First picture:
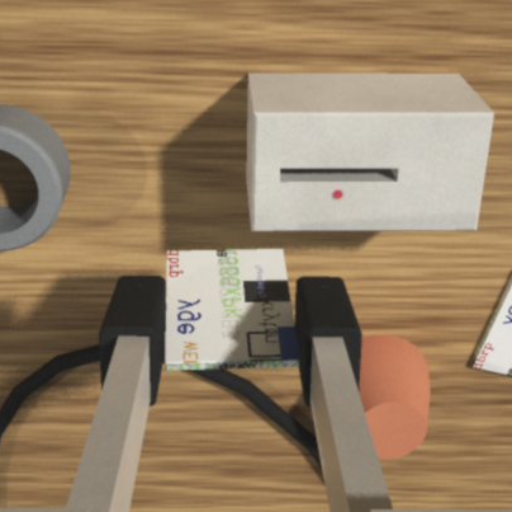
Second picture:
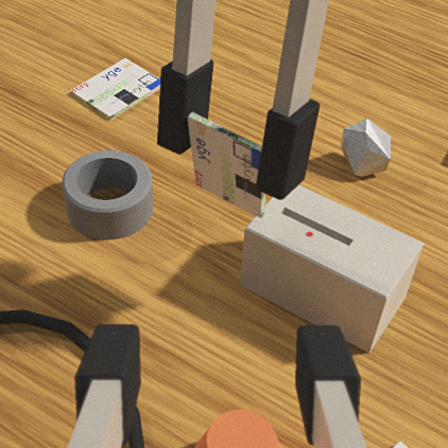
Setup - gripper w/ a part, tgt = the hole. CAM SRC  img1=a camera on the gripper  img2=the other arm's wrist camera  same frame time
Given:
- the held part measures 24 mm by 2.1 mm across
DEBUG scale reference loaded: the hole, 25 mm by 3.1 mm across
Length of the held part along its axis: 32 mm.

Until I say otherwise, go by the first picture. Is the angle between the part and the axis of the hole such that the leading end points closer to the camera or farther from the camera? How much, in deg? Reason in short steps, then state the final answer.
If it were straight, the part would be seen about 28° from end-on
It's seen about 39° from end-on
Its rear end leans 39 - 28 = 11° farther from the camera, so its leading end points closer to the camera
Answer: 11° closer

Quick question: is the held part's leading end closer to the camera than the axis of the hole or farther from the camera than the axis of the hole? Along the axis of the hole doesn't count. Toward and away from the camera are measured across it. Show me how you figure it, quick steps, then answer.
The first picture: leading end at (225, 253), hole at (339, 175)
The second picture: leading end at (229, 199), hole at (316, 226)
Let g be the gap along the axis, d the offset away from the first picture's camera, and s the offset to the right in the first picture
s ≈ -26.3 mm
In the first picture it looks 7.5 mm out along the axis: 0.41 g + 0.9 d + 0.16 s = 7.5
In the second picture it looks 3.4 mm out along the axis: 0.69 g - 0.71 d - 0.13 s = 3.4
Solving: g = 9.1 mm, d = 8.9 mm
Answer: Farther

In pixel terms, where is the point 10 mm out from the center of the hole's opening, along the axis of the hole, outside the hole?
(345, 194)

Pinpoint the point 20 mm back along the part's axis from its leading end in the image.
(229, 319)

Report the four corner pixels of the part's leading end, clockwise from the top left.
(167, 250), (282, 248), (282, 256), (167, 258)

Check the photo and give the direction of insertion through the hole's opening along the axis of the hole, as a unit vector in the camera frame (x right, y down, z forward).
[-0.03, -0.45, 0.89]

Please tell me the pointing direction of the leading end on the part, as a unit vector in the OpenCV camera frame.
[-0.05, -0.61, 0.79]

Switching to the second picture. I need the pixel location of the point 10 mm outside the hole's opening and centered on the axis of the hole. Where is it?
(320, 203)

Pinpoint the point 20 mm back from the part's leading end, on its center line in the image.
(227, 159)

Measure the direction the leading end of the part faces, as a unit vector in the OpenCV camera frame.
[0.04, 0.48, 0.87]

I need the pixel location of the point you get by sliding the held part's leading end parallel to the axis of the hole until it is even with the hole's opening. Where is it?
(228, 220)

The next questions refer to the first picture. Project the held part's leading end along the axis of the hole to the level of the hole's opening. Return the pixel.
(224, 233)
